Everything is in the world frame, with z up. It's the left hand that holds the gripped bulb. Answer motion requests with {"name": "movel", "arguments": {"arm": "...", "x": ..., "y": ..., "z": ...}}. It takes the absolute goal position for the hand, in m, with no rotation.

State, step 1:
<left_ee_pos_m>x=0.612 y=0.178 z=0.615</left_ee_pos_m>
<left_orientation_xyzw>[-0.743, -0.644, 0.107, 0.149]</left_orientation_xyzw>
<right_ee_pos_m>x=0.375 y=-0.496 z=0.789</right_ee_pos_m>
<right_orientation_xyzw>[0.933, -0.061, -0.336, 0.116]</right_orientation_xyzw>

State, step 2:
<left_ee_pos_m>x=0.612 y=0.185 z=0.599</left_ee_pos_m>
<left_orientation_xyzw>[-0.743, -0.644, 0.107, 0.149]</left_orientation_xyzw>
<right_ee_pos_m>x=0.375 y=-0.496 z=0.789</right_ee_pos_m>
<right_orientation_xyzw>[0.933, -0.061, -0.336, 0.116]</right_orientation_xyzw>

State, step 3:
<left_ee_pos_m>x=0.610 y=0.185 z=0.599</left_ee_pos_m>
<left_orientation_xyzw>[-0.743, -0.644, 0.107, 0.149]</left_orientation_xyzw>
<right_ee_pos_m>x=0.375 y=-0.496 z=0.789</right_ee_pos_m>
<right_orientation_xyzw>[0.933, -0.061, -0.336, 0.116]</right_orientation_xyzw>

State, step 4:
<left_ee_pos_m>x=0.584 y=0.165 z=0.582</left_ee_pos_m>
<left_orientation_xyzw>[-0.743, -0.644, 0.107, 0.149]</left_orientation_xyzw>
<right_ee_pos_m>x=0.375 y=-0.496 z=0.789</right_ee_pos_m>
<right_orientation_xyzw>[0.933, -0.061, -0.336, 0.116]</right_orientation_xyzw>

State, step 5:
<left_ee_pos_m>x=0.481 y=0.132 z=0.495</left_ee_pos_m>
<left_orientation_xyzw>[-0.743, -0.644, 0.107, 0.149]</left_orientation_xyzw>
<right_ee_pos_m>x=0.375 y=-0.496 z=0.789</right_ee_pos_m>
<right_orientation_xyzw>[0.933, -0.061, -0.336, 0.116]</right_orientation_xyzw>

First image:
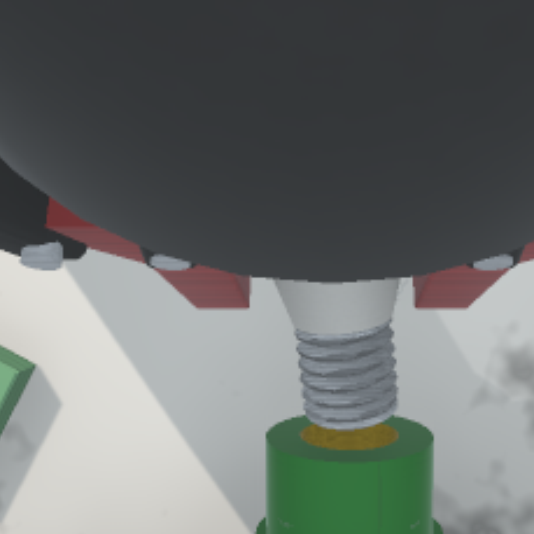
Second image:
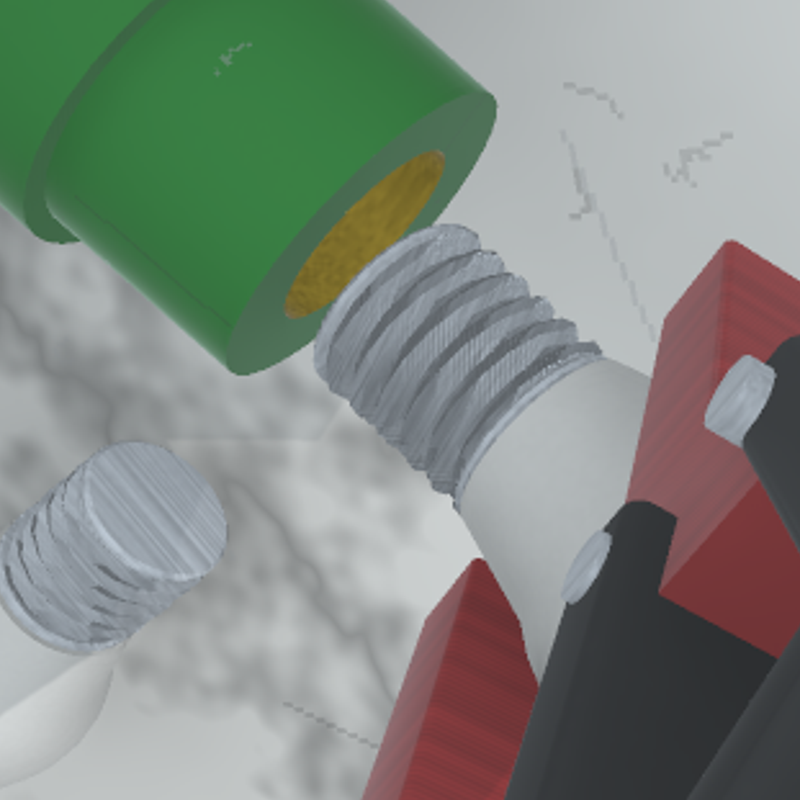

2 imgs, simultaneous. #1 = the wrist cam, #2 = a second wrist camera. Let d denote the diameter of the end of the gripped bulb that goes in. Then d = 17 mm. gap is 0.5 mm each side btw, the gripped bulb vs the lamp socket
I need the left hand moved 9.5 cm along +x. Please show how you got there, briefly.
Now at x=0.481 y=0.132 z=0.495
Move by x=0.095 y=0.000 z=0.000
x: 0.481 + 0.095 = 0.576
y: 0.132 + 0.000 = 0.132
z: 0.495 + 0.000 = 0.495
So: {"name": "movel", "arguments": {"arm": "left", "x": 0.576, "y": 0.132, "z": 0.495}}
